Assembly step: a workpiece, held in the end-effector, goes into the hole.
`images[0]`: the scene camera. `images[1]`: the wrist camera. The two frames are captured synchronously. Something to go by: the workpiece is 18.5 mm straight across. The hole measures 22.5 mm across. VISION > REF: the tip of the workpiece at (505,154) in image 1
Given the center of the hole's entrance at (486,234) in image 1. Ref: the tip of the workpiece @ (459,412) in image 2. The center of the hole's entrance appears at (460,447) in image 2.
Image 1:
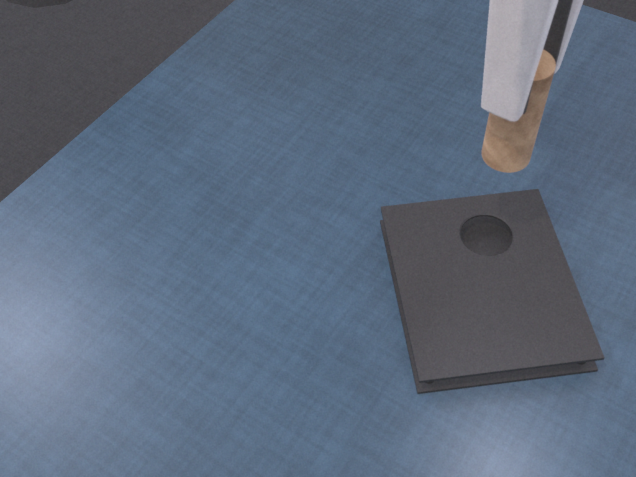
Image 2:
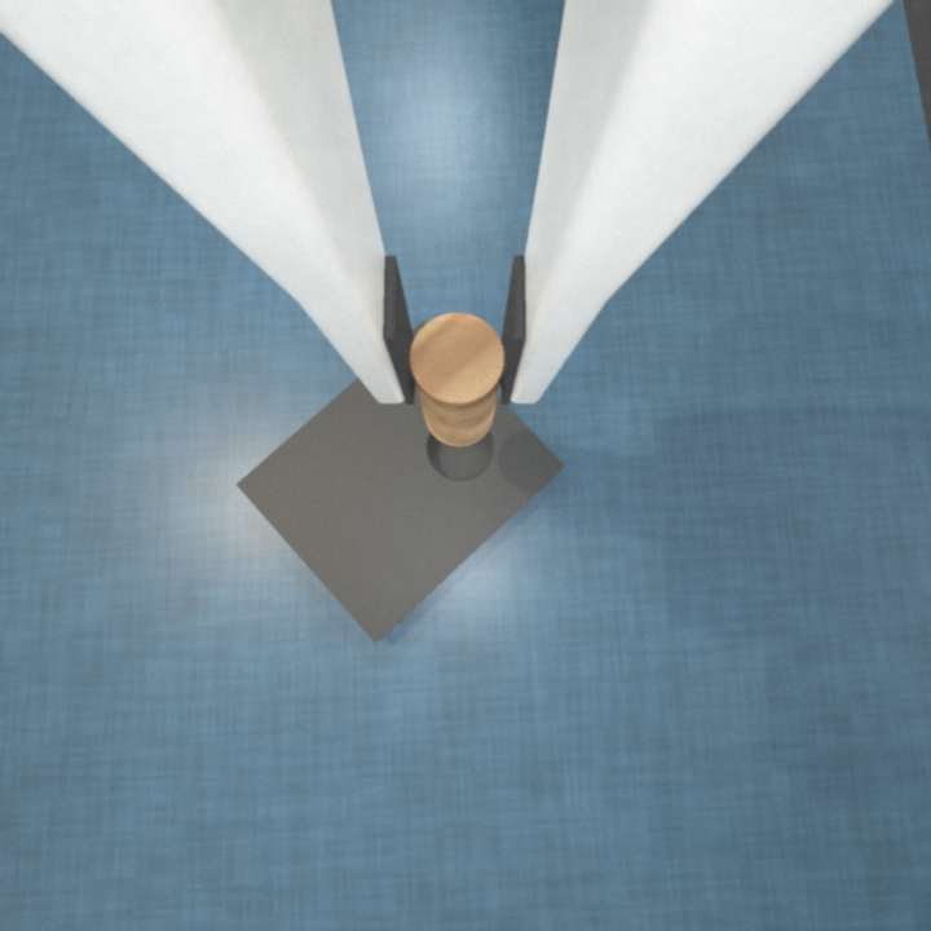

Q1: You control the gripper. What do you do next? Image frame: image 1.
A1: It's lined up and straight, so guide it straight in.
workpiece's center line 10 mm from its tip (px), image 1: (510,136)
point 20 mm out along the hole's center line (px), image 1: (493,204)
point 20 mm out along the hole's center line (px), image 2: (459,434)
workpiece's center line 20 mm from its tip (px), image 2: (458,392)
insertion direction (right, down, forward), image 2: [0.00, 0.16, 0.99]
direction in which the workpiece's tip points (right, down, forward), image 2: [0.00, 0.16, 0.99]
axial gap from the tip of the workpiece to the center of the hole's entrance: 50 mm
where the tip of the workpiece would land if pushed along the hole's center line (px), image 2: (460,447)
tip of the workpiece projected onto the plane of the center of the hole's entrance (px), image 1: (487,234)
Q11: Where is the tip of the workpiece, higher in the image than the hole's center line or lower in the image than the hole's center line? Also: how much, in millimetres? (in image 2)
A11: 0 mm
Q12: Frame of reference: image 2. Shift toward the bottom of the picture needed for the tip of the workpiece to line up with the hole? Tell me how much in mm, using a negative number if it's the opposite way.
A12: 0
